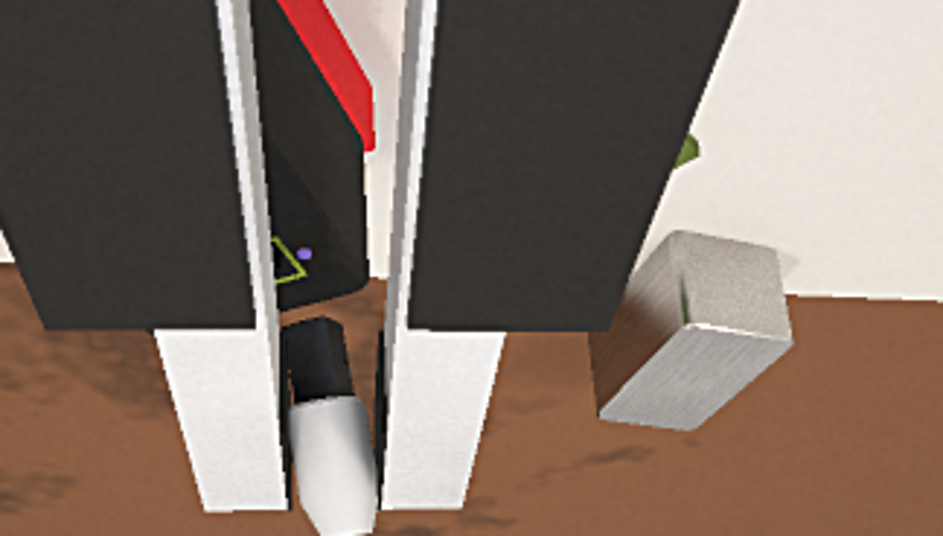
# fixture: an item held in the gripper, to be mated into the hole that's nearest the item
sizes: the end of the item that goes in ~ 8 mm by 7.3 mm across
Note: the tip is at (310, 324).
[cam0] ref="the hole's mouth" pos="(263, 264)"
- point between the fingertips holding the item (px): (333, 463)
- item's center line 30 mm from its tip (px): (345, 523)
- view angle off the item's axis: 78.7°
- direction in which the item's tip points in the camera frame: [-0.17, -0.98, -0.03]
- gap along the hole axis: 9 mm
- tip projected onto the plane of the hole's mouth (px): (309, 275)
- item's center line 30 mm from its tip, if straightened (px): (315, 509)
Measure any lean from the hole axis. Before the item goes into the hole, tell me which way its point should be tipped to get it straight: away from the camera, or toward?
Away
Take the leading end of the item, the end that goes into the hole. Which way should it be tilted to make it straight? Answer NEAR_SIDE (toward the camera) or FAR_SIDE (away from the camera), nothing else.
FAR_SIDE
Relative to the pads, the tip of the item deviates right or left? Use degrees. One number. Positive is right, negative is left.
-9.2
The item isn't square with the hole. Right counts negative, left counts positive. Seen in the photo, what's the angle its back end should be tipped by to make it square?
9.1°
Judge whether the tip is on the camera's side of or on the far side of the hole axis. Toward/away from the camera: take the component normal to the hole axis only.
far side
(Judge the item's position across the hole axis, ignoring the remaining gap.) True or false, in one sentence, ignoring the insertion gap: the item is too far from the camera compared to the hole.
True, it is too far from the camera.
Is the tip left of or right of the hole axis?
right
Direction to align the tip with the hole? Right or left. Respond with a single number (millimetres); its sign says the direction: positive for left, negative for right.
7
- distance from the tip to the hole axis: 7 mm
